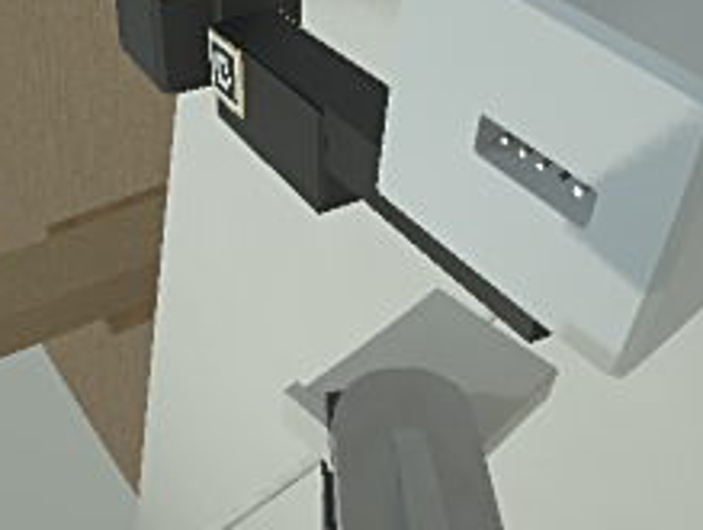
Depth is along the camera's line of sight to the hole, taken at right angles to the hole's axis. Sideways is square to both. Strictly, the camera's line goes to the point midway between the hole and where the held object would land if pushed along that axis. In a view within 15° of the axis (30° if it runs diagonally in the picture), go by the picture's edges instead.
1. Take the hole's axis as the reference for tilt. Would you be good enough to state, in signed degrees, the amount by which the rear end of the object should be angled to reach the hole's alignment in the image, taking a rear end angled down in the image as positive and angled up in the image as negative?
-6°

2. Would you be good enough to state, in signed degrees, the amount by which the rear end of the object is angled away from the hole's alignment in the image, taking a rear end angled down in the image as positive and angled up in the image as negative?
+6°

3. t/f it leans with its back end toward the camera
true

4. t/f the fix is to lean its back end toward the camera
false

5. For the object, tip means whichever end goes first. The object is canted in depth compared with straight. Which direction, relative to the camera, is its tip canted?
Away from the camera

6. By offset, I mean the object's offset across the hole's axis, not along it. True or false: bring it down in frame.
False

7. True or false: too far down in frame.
True

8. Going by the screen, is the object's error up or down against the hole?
The error is down on the screen.
